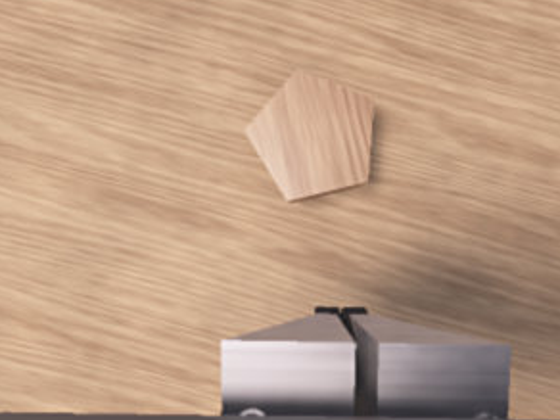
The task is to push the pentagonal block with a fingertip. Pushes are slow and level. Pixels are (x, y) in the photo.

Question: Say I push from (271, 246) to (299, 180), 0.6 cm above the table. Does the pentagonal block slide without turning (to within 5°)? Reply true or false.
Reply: true
